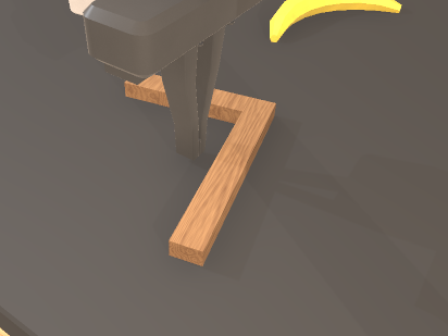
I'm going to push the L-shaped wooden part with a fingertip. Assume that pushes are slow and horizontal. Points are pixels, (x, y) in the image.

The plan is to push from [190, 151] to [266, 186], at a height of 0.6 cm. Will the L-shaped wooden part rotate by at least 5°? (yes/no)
yes
